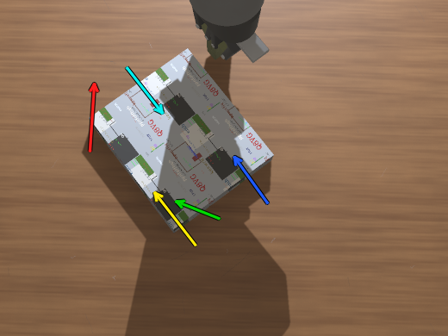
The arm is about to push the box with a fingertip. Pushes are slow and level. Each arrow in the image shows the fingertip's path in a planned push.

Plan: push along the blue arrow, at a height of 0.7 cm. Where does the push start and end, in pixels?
From [267, 203] to [234, 157]

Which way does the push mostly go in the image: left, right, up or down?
up

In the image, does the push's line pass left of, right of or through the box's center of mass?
Right of it

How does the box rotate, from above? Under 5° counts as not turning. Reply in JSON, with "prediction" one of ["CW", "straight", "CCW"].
{"prediction": "CCW"}
